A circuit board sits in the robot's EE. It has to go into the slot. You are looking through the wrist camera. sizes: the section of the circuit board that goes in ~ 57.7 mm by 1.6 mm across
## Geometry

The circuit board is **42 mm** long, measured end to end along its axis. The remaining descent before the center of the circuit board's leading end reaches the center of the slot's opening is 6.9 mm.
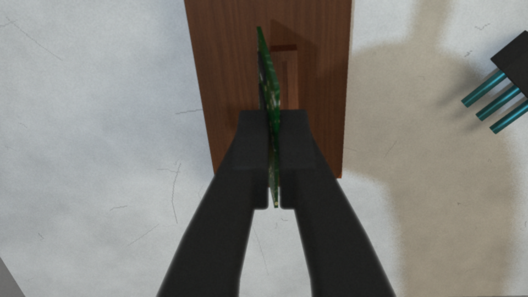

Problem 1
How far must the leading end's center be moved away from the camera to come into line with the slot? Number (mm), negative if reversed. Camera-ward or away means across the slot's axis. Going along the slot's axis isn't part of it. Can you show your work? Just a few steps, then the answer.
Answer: Leading end at (260, 89), slot at (286, 119)
Gap along the axis ≈ 6.9 mm
Pushed straight in, it lands at (260, 82)
Its miss has a component of 37.9 px closer to the camera
Scale that way ≈ 1.93 px/mm
Offset = 37.9 / 1.93 = 19.6 mm
=> 19.6
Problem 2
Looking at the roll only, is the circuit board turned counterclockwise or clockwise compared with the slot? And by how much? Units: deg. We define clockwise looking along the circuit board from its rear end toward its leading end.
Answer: 2 degrees clockwise
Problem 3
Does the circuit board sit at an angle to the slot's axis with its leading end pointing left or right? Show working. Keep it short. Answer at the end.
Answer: Leading end at (260, 89)
30 mm back along its center line: (271, 134)
If it were straight, that would be at (258, 127)
The difference has a component of 12.3 px right
At about 2.69 px/mm, that's 12.3 / 2.69 = 4.6 mm
Its rear end leans asin(4.6 / 30) = 9° that way, so its leading end points left
=> Left
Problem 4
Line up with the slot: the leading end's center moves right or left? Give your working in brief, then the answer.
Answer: Leading end at (260, 89), slot at (286, 119)
Gap along the axis ≈ 6.9 mm
Pushed straight in, it lands at (260, 82)
Its miss has a component of 25.3 px left
Scale that way ≈ 2.2 px/mm
Offset = 25.3 / 2.2 = 11.5 mm
=> Right
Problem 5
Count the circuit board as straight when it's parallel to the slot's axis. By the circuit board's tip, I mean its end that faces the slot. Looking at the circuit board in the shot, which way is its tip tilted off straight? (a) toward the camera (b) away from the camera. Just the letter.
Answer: a
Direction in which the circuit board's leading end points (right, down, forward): [-0.15, -0.66, 0.73]
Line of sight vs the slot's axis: 32 degrees
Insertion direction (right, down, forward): [0.01, -0.58, 0.81]
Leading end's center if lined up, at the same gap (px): (287, 127)
